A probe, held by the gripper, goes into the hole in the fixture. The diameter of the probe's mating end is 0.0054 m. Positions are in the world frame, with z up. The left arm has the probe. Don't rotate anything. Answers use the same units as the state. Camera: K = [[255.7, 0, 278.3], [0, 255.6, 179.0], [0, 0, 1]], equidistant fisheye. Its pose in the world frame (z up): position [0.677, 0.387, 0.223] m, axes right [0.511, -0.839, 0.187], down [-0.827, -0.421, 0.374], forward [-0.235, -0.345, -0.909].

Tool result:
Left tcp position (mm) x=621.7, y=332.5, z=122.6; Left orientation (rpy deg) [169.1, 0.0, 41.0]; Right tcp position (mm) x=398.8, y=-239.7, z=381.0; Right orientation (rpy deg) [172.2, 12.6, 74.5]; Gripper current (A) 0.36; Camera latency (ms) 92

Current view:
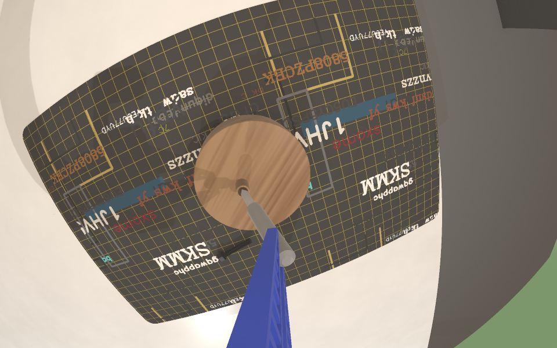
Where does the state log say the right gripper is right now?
x=398.8, y=-239.7, z=381.0
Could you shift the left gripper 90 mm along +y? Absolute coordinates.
x=621.7, y=422.5, z=122.6
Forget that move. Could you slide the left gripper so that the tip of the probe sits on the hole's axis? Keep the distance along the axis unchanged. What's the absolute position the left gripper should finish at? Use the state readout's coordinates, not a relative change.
x=619.5, y=330.5, z=122.6
